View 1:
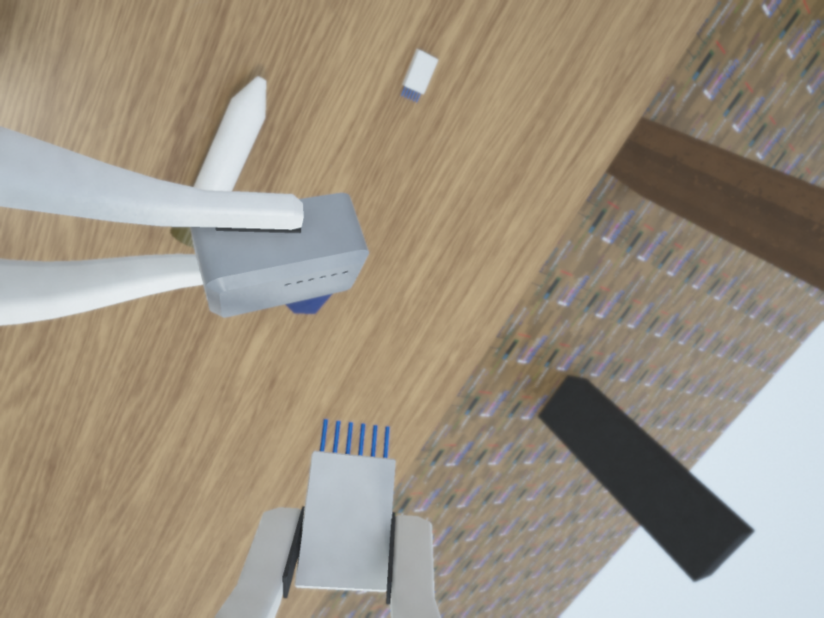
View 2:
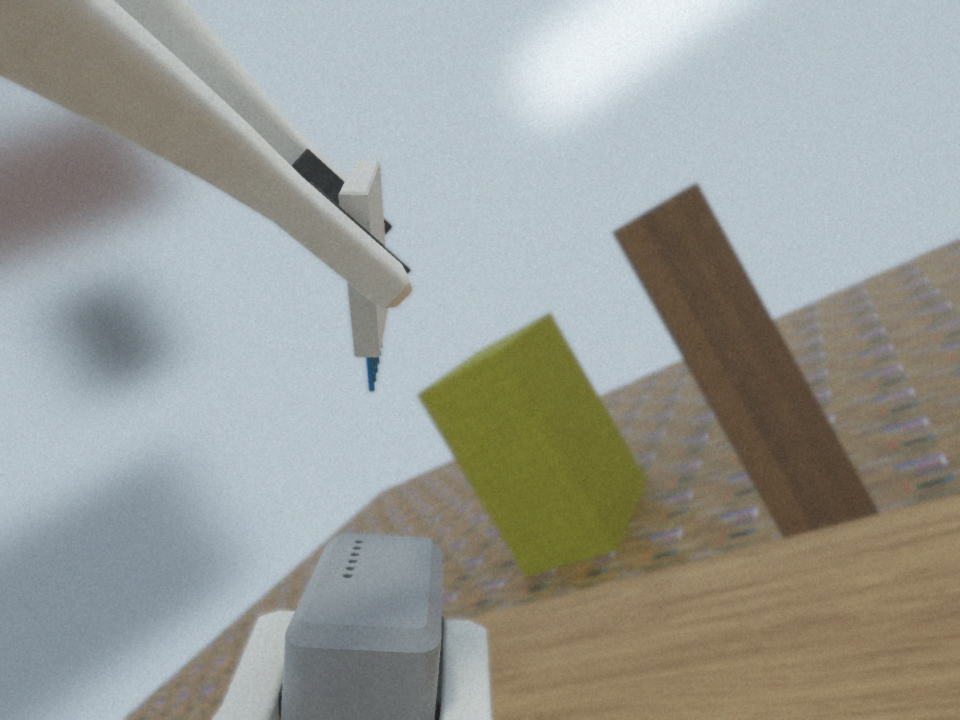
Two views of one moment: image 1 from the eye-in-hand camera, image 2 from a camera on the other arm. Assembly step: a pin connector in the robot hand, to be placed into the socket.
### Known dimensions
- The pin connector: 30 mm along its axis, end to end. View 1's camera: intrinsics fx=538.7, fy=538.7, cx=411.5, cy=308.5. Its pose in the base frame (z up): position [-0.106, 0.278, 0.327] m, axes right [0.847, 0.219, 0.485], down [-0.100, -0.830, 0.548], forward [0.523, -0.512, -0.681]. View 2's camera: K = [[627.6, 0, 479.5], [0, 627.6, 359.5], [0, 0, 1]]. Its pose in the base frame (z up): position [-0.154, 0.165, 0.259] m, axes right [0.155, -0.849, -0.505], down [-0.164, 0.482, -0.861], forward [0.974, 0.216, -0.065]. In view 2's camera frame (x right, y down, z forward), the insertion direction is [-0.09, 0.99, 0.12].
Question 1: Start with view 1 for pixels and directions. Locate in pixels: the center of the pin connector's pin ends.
(357, 423)

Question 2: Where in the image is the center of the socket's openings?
(317, 278)

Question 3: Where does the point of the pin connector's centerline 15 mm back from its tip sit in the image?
(349, 501)

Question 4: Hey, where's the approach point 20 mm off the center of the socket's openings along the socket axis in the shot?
(344, 366)

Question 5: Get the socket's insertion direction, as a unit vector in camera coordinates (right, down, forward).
[-0.32, -0.92, 0.23]

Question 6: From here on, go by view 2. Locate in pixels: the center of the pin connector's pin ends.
(376, 367)

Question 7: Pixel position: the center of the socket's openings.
(353, 557)

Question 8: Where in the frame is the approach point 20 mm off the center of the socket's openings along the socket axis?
(361, 437)

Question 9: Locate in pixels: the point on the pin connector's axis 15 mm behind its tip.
(369, 279)

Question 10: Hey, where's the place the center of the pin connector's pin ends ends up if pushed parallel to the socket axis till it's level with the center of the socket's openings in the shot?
(363, 559)

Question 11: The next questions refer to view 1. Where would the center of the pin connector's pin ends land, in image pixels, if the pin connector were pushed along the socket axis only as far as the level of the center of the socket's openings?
(313, 281)

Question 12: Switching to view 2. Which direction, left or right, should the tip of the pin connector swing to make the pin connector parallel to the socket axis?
Left

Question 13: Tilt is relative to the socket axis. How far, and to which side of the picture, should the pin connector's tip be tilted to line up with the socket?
7° to the left

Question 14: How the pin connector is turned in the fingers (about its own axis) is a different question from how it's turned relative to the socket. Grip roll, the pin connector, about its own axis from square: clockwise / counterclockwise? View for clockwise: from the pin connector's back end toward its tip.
Clockwise

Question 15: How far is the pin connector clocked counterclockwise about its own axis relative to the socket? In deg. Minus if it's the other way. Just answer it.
1

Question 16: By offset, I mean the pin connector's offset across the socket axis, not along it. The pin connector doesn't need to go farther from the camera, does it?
Yes, it does.

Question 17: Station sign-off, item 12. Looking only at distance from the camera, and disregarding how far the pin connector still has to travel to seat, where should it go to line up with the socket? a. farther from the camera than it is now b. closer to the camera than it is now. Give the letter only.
a

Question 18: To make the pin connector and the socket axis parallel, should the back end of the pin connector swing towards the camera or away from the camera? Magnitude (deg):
24 deg away

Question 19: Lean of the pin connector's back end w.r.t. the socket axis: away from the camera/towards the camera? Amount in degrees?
24 deg towards

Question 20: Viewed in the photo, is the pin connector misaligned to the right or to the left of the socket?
Right

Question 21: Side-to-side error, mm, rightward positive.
1.5 mm

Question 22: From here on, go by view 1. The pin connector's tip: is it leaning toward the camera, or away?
away
